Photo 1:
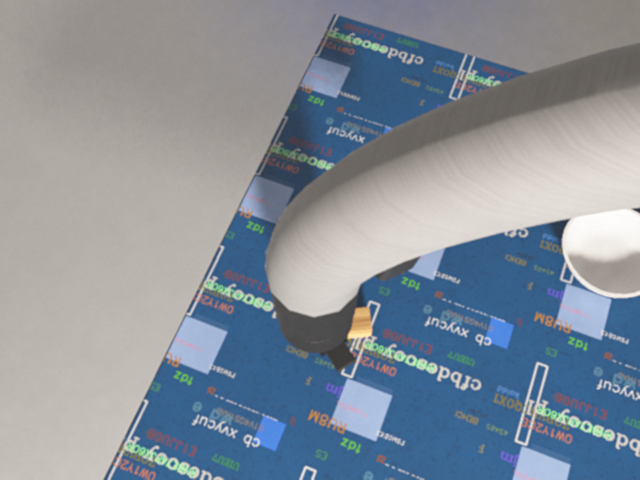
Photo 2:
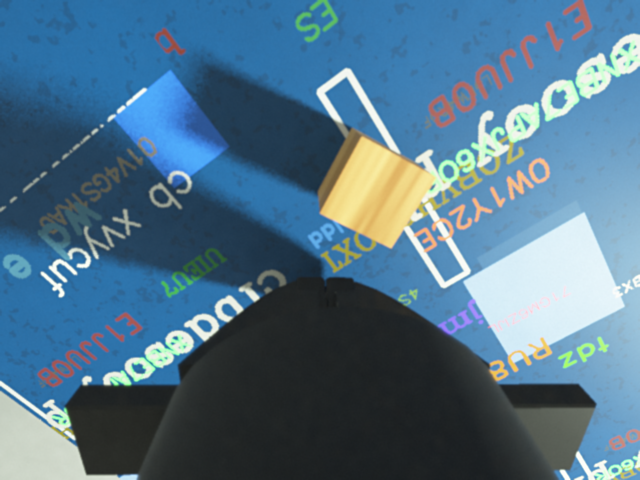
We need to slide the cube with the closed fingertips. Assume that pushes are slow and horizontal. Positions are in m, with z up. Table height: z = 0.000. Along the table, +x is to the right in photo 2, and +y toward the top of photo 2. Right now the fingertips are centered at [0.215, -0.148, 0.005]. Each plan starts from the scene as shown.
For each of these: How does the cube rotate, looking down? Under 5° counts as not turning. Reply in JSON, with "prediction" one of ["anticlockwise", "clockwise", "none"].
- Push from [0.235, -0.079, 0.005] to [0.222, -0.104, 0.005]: {"prediction": "anticlockwise"}
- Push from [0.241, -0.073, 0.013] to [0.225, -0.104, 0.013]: {"prediction": "anticlockwise"}
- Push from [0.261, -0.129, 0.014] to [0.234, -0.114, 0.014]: {"prediction": "none"}
